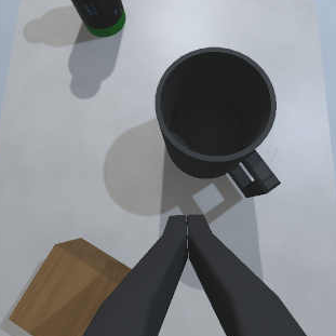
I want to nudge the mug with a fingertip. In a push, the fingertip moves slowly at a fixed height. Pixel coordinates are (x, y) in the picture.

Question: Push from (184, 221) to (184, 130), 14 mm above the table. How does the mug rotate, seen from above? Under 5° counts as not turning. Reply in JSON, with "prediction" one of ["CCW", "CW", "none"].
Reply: {"prediction": "CW"}
